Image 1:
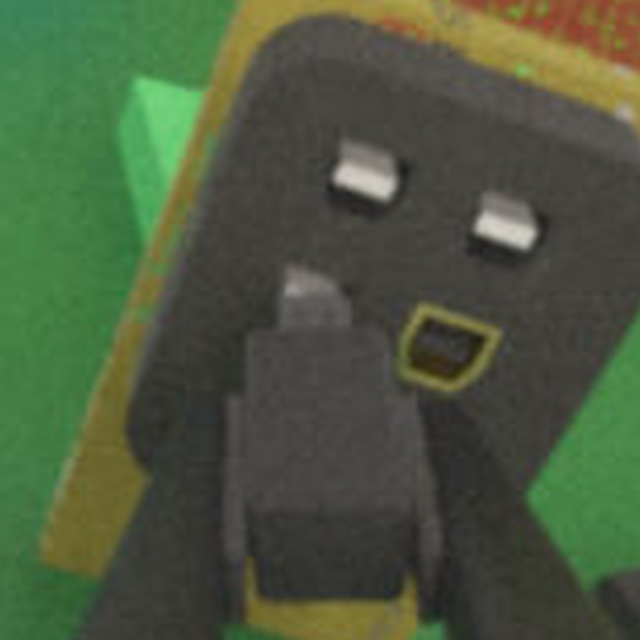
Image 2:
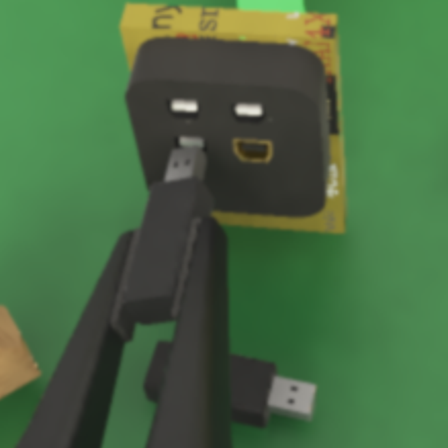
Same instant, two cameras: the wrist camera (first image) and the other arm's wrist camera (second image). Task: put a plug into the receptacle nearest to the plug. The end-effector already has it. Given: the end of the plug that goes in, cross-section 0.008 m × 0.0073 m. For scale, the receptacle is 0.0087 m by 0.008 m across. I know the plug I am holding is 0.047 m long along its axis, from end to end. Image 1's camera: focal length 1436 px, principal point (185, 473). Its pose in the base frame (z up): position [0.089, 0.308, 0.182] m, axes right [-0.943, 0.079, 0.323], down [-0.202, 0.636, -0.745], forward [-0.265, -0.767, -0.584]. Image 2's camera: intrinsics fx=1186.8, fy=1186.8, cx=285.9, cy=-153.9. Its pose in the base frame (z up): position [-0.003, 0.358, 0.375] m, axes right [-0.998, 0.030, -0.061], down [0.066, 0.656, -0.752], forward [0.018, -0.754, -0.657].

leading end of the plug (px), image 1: (311, 321)
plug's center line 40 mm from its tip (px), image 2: (161, 286)
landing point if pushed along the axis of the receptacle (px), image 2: (193, 147)
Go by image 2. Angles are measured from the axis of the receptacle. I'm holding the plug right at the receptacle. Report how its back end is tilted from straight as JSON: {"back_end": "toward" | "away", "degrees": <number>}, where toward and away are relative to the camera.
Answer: {"back_end": "toward", "degrees": 4}
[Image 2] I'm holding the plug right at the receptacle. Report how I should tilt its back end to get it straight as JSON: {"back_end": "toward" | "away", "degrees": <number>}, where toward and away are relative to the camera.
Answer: {"back_end": "away", "degrees": 4}
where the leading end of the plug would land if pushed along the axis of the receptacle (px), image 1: (311, 310)
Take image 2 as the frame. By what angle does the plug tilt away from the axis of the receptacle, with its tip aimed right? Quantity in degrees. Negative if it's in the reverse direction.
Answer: 1
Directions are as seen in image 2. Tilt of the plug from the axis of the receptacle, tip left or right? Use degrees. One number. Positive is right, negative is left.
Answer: 1
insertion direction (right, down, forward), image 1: [0.07, -0.60, 0.80]
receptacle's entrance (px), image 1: (309, 305)
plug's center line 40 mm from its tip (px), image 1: (327, 515)
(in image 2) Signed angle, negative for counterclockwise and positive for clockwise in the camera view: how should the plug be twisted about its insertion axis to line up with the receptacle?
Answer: 21°
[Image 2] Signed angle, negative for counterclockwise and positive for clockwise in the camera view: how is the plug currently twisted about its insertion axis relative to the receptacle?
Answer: -21°
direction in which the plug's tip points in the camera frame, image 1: [0.04, -0.54, 0.84]
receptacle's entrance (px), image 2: (191, 146)
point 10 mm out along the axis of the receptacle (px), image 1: (309, 350)
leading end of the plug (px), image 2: (191, 155)
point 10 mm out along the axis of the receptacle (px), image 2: (184, 178)
